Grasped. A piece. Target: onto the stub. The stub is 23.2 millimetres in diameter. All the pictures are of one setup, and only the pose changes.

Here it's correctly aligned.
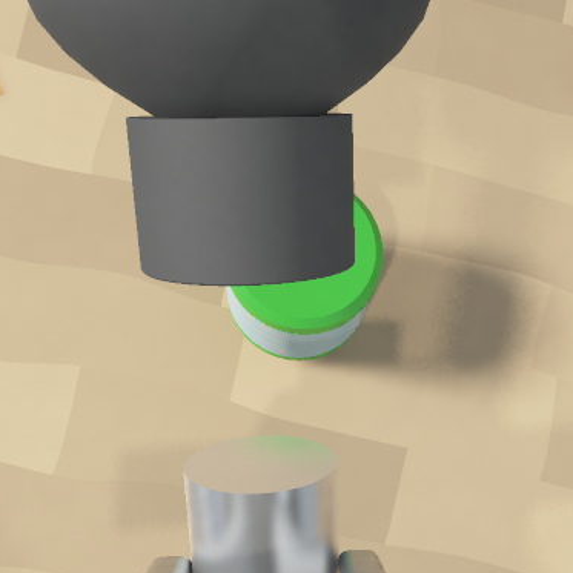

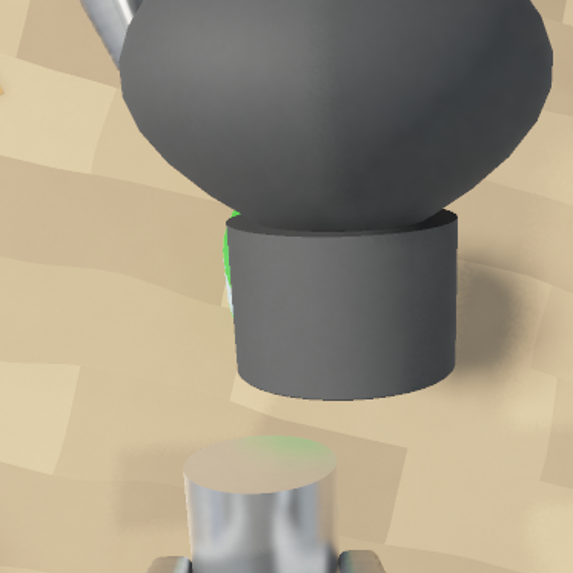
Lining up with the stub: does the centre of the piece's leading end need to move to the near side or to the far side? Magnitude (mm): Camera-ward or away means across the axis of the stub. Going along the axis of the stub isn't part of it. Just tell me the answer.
9.2 mm to the far side
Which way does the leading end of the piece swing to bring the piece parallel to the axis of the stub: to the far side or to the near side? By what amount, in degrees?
1° to the near side
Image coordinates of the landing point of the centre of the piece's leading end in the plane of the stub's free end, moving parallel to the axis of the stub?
(348, 482)

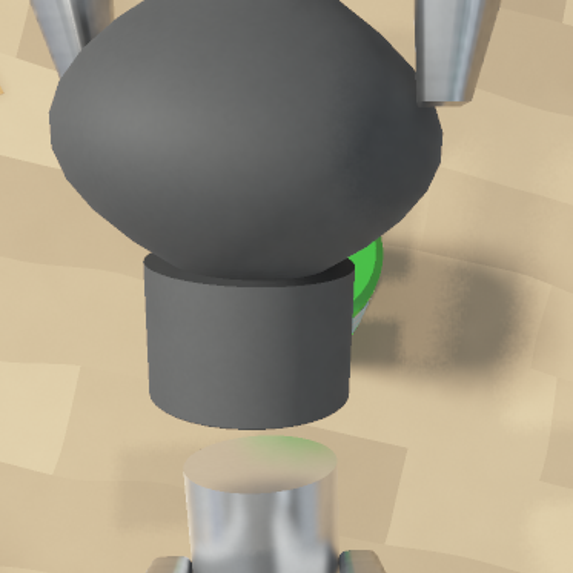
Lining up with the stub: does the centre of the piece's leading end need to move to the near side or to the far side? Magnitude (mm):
2.5 mm to the near side
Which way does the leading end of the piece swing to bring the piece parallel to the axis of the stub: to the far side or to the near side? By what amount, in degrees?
3° to the near side
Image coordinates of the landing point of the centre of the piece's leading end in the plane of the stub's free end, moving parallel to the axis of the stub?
(254, 456)

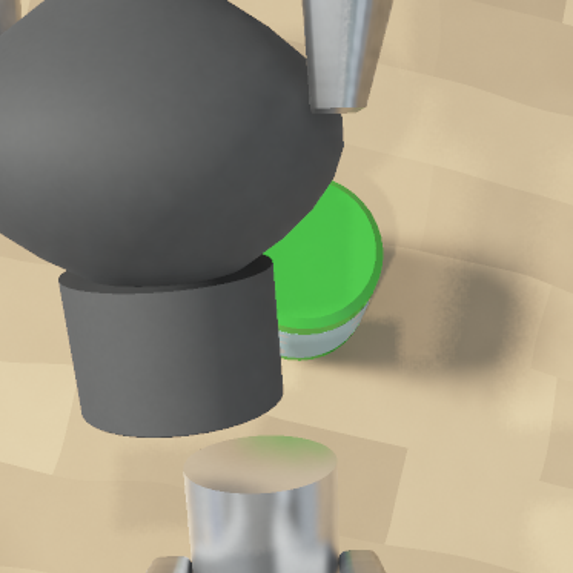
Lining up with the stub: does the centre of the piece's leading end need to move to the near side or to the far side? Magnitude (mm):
2.7 mm to the near side
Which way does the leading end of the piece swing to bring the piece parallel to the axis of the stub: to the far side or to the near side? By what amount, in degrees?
2° to the near side
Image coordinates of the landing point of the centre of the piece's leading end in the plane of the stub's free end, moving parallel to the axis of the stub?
(189, 460)

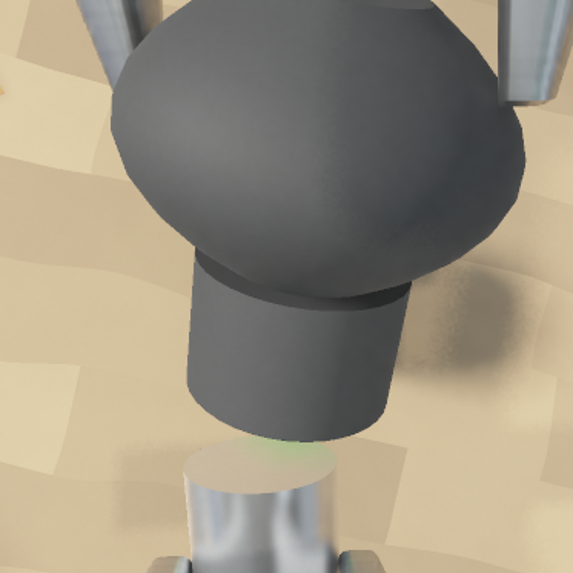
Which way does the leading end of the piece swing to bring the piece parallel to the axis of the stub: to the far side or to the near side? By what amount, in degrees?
13° to the near side
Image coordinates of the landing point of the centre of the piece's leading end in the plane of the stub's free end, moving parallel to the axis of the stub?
(291, 460)

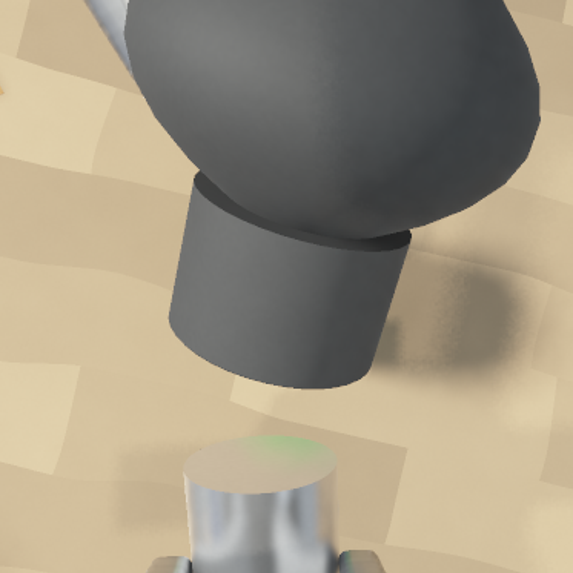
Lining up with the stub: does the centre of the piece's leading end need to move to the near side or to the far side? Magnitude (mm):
1.1 mm to the far side
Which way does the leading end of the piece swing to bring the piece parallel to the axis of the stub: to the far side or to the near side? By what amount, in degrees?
11° to the near side
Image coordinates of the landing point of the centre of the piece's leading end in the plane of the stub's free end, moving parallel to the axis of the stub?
(278, 464)

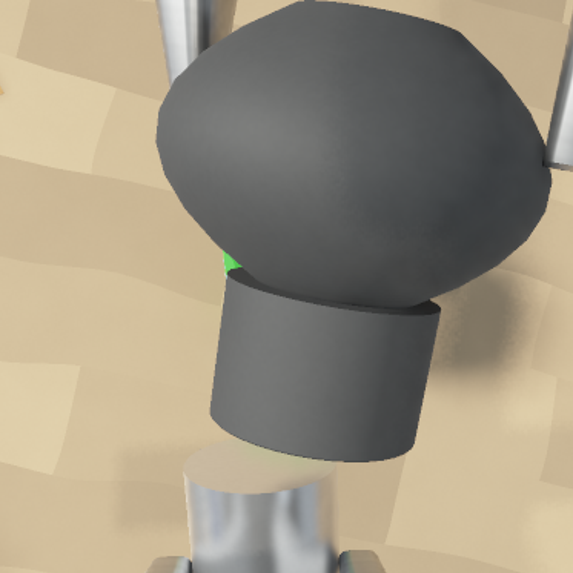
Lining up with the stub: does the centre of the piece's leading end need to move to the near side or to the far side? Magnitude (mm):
5.9 mm to the far side
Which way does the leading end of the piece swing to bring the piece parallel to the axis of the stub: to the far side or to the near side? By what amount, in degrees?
2° to the far side
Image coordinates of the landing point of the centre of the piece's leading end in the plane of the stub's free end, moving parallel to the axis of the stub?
(314, 474)

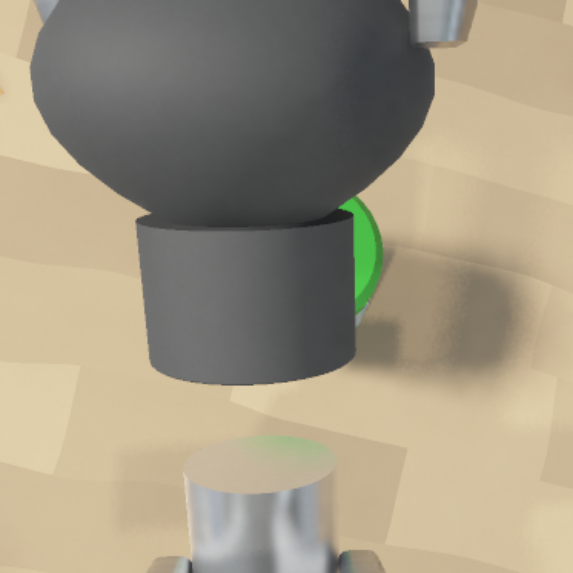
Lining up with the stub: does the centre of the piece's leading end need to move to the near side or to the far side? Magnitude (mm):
0.1 mm to the far side
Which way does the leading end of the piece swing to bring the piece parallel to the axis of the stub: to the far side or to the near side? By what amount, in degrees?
0°
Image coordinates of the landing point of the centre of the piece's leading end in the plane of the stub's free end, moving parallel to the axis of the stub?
(260, 462)
